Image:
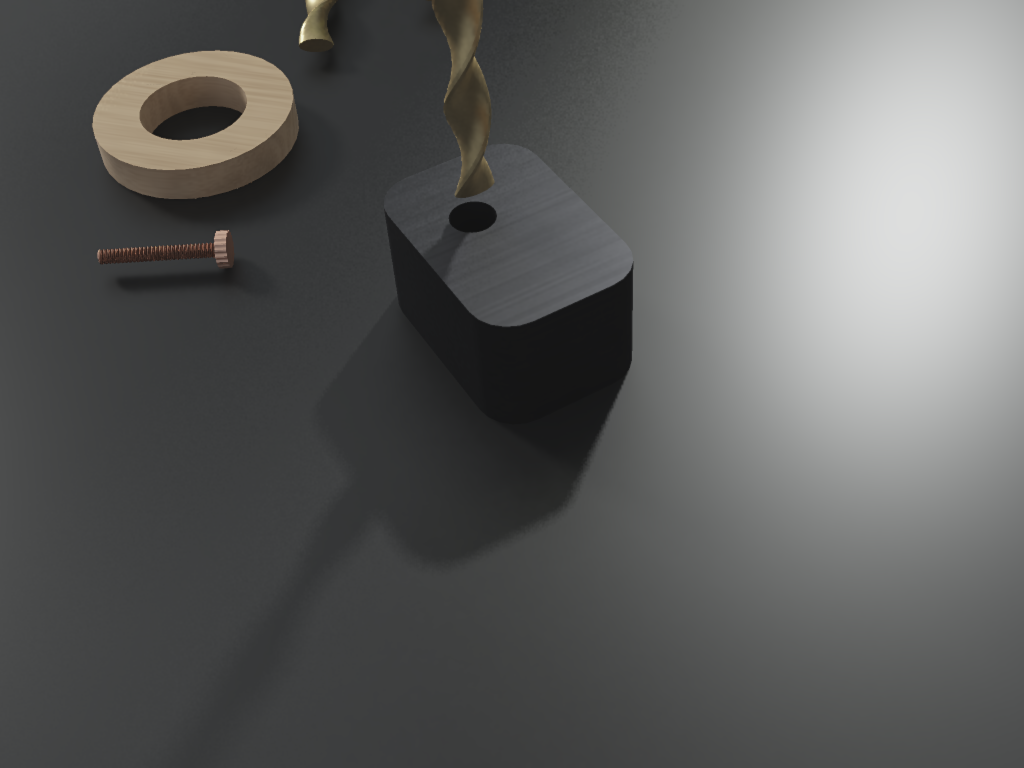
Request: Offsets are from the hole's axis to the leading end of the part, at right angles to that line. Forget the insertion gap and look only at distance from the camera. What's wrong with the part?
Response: Too far from the camera.
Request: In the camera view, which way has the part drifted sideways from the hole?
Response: To the right
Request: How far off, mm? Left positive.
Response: -0.8 mm
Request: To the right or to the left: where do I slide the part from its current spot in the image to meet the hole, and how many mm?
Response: To the left, 0.8 mm
